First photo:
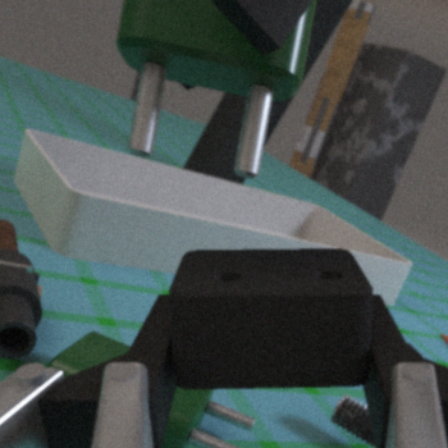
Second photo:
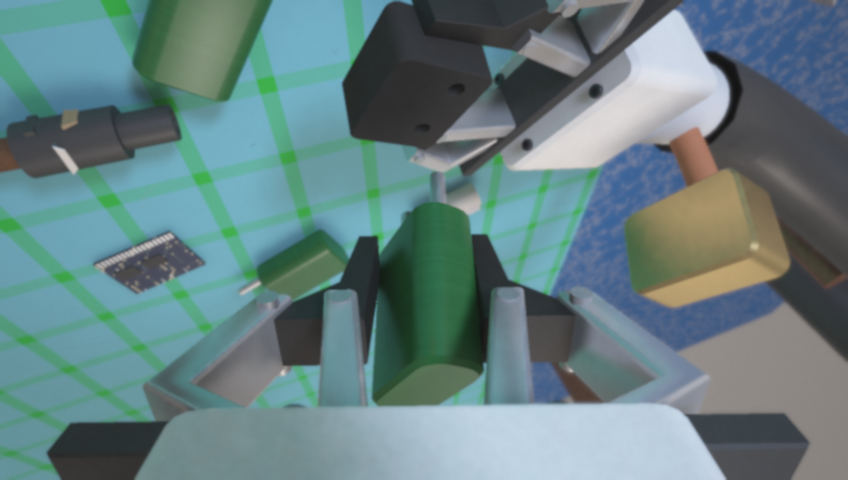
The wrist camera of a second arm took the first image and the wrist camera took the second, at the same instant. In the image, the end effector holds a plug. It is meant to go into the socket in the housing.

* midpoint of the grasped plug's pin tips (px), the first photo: (192, 165)
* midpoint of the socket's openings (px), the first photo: (279, 276)
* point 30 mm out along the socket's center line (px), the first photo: (279, 107)
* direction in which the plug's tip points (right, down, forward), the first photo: [-0.18, 0.98, 0.02]
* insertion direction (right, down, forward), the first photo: [0.00, 0.94, 0.34]
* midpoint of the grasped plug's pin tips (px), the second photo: (421, 196)
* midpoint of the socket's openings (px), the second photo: (438, 110)
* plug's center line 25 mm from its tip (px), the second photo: (422, 263)
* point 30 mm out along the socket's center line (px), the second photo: (460, 203)
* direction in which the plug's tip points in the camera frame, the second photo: [-0.01, -0.78, 0.62]
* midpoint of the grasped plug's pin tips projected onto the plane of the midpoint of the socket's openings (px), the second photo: (409, 138)
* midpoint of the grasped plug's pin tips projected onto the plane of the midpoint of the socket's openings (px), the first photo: (197, 275)
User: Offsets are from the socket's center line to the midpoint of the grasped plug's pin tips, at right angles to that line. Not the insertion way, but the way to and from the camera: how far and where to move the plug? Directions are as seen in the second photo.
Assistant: 11 mm closer to the camera
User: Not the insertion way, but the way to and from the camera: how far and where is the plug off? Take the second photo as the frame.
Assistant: 11 mm too far from the camera
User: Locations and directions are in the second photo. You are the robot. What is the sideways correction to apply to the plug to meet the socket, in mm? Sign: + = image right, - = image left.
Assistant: +10 mm
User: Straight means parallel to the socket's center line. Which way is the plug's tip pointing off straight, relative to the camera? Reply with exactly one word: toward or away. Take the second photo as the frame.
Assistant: away
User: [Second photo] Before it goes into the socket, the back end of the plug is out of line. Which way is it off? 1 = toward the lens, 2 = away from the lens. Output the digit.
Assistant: 1
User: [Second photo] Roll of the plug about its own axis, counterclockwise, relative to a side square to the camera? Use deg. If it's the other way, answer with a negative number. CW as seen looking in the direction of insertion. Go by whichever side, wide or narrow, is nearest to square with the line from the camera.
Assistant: -28
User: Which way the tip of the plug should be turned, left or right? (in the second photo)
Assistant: It should be turned to the left.
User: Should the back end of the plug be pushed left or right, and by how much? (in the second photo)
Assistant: Right, 7°
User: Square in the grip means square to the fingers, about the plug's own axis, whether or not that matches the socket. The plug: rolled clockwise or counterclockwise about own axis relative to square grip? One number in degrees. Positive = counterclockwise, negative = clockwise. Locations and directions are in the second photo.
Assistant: -28
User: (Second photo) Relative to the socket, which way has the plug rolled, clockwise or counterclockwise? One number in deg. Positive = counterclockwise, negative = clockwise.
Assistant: 1
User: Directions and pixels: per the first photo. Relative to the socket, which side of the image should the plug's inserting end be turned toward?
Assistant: Right
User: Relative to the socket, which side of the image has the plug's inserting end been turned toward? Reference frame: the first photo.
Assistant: Left
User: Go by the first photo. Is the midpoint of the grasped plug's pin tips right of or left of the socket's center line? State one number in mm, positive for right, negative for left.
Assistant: -15
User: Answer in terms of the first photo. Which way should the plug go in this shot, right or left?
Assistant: It should go right.
